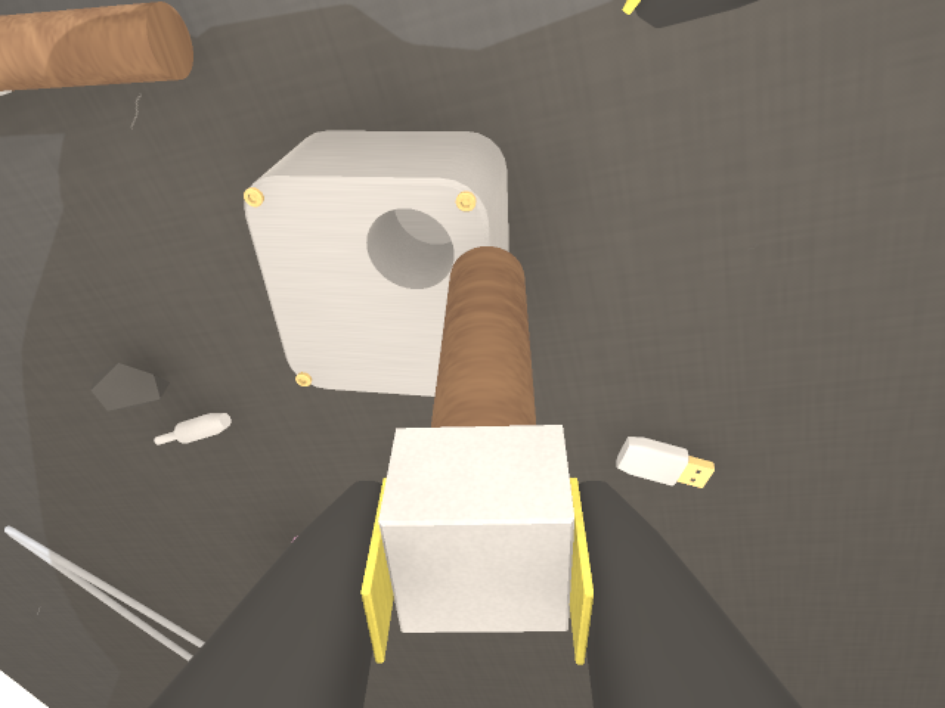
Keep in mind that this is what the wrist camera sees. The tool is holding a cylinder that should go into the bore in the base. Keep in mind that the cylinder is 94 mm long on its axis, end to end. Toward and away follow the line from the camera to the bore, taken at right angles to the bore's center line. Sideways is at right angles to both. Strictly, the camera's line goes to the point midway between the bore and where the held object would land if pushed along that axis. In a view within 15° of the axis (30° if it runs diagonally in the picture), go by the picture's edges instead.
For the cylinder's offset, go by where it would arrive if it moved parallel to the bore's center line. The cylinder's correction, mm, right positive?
-22.7 mm

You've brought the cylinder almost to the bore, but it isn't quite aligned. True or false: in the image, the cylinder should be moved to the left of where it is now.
True

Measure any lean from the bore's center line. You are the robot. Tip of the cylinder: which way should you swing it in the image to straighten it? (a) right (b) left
a

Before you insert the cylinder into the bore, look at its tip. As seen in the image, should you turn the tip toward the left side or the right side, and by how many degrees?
The right side, 6.8 degrees

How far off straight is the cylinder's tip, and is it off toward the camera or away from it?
4.7°, away from the camera

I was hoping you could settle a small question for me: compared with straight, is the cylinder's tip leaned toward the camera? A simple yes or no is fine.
No

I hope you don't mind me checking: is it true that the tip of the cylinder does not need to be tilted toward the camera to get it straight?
No
